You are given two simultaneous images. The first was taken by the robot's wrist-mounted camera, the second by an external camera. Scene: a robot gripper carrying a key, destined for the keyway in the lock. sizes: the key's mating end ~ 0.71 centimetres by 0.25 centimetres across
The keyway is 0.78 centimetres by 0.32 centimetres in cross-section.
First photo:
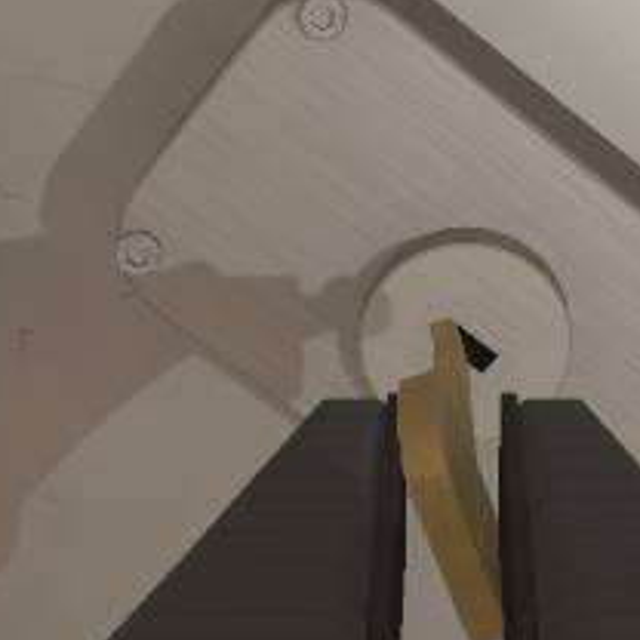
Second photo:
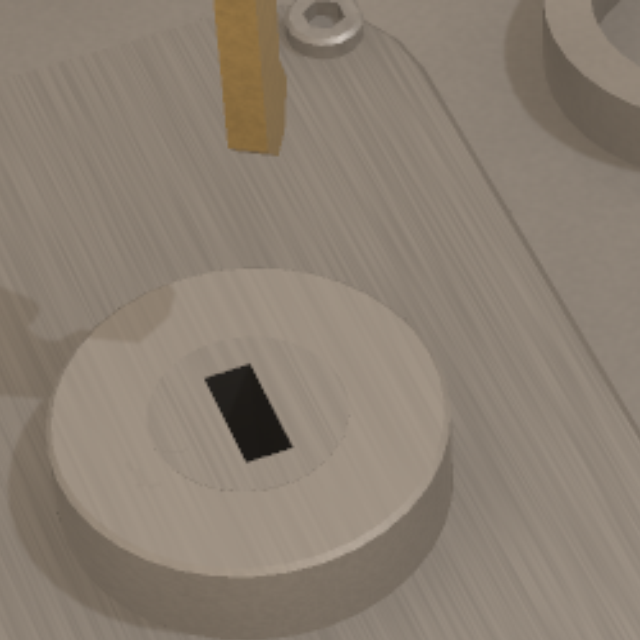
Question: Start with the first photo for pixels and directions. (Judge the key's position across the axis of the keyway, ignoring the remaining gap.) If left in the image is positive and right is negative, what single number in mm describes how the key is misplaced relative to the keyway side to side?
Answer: +2 mm
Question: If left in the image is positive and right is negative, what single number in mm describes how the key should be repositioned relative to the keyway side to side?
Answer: -2 mm
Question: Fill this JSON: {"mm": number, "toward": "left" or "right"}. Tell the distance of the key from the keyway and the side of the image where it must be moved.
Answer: {"mm": 2, "toward": "right"}
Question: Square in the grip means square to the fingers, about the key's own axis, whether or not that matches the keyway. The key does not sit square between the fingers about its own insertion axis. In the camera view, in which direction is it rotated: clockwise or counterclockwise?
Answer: Counterclockwise
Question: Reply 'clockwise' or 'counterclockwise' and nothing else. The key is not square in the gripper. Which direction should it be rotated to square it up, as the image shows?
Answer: clockwise
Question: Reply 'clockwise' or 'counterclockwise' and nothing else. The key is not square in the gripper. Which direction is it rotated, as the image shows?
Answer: counterclockwise
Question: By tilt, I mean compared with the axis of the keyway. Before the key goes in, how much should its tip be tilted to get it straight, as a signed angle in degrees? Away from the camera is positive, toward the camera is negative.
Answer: +2°
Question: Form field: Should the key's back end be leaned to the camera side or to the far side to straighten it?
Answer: The back end should be leaned 2° to the camera side.
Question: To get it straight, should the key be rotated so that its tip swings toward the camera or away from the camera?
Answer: Away from the camera
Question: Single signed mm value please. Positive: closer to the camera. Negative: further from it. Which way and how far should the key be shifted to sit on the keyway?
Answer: -8
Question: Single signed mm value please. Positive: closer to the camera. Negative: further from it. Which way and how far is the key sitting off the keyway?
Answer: 8
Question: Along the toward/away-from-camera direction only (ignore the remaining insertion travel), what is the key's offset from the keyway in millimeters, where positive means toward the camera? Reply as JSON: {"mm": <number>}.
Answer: {"mm": 8}
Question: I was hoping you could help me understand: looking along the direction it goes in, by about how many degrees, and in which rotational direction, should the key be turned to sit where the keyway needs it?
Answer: 32° counterclockwise
